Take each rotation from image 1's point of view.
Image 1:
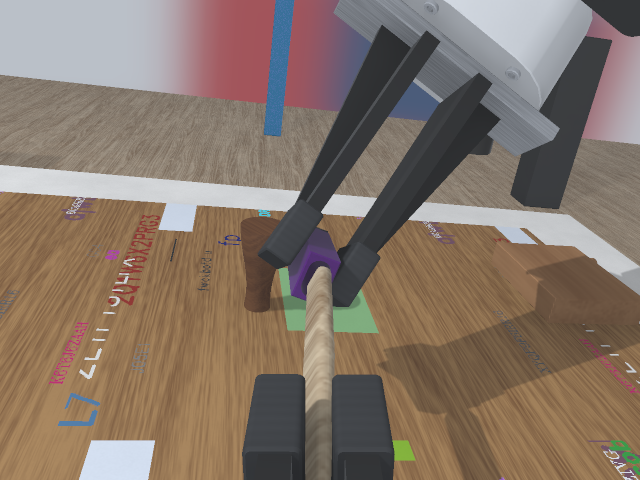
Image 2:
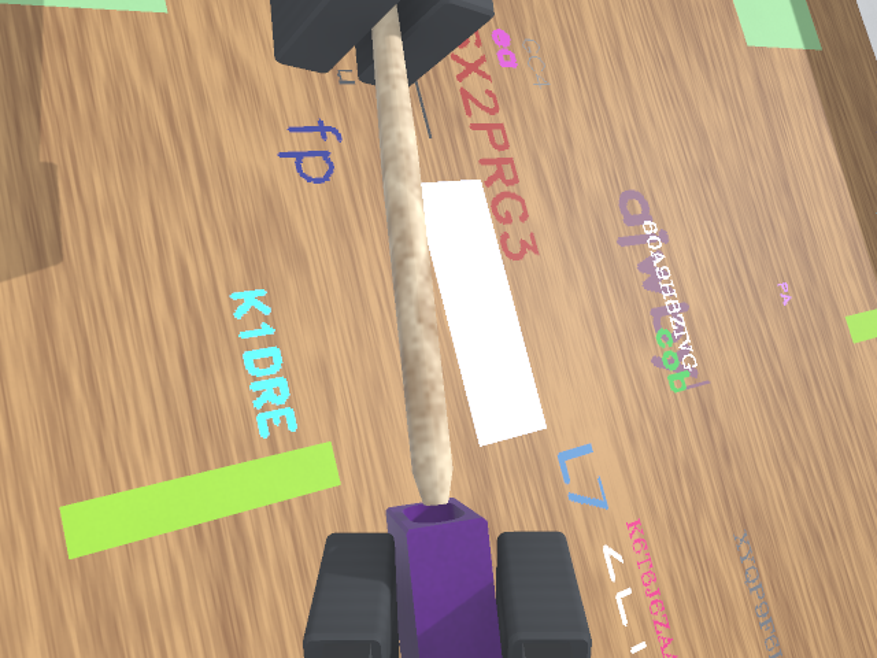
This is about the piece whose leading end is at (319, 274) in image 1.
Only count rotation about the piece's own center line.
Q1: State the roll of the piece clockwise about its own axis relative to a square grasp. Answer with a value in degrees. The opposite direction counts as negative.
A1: 28
